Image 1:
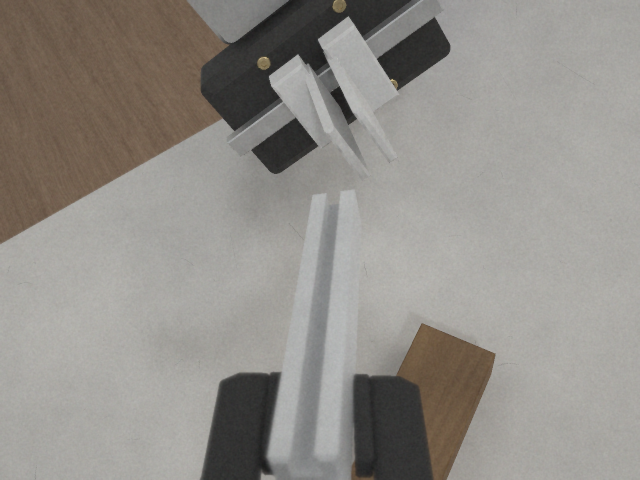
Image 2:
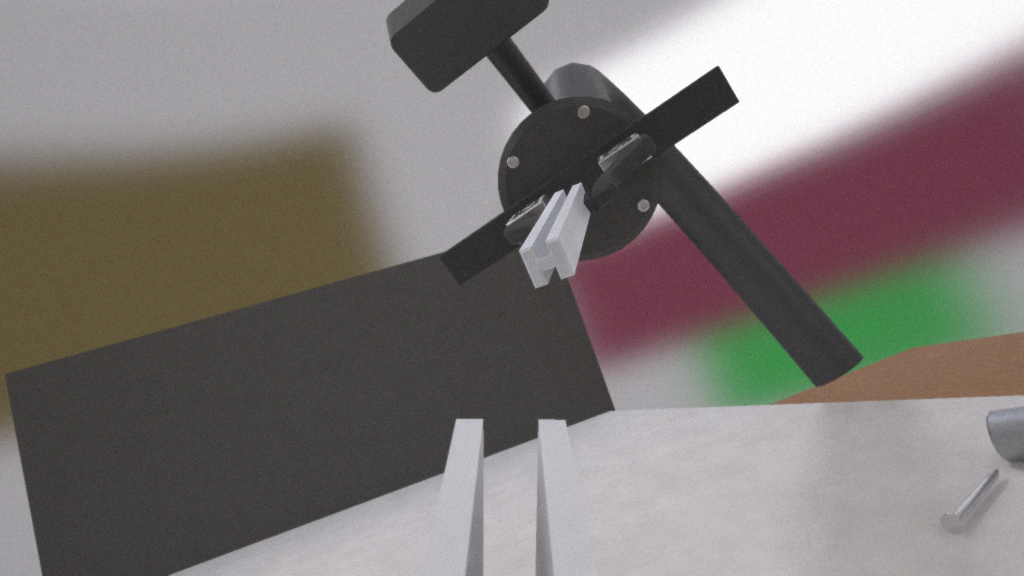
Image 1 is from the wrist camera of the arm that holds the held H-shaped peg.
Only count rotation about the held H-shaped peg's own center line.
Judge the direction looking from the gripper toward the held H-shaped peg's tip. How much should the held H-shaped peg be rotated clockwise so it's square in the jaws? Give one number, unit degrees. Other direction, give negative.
12

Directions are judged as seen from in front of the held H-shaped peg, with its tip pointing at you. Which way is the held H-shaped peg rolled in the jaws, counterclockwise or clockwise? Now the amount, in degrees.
clockwise, 12°
